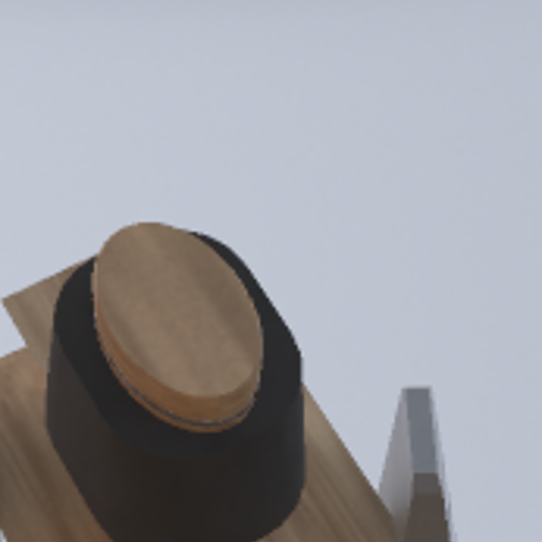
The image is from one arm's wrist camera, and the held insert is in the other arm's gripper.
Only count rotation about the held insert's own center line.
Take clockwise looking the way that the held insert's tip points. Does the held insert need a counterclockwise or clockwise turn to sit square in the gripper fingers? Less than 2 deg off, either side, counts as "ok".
counterclockwise
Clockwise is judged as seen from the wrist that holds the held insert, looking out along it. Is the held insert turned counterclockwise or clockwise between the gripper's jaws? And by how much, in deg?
clockwise, 28 deg
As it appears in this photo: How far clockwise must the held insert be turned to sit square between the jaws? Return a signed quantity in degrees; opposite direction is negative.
28
